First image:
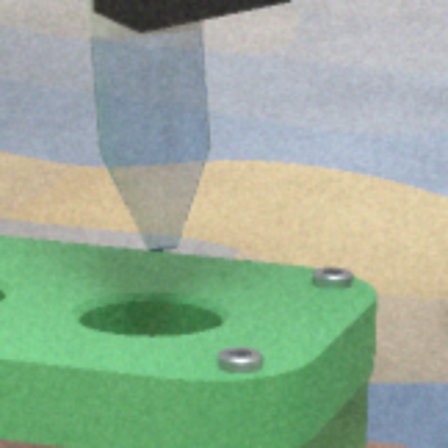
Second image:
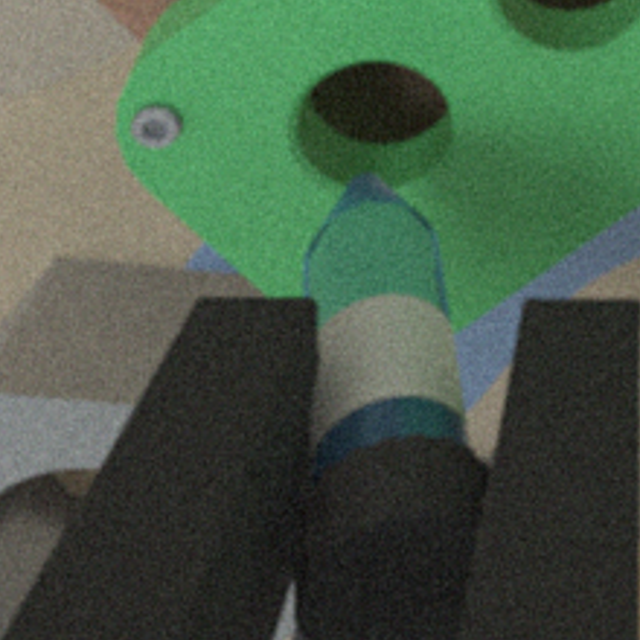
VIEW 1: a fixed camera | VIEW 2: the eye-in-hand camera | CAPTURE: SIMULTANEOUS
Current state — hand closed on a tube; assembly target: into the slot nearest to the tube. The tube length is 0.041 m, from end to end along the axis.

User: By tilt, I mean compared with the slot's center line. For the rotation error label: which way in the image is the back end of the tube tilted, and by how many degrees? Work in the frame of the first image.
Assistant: Left, 5°

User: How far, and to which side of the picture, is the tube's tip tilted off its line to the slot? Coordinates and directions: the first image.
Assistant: 5° to the right

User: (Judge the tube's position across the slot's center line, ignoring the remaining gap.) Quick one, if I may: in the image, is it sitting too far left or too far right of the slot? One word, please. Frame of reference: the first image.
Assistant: right

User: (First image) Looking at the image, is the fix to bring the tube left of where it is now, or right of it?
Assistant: The fix is to bring it left.

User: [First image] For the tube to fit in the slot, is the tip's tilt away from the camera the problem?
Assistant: No

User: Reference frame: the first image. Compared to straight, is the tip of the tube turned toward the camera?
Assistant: Yes

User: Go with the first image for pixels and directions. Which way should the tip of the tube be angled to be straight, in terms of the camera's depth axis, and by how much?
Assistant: Away from the camera, 8°
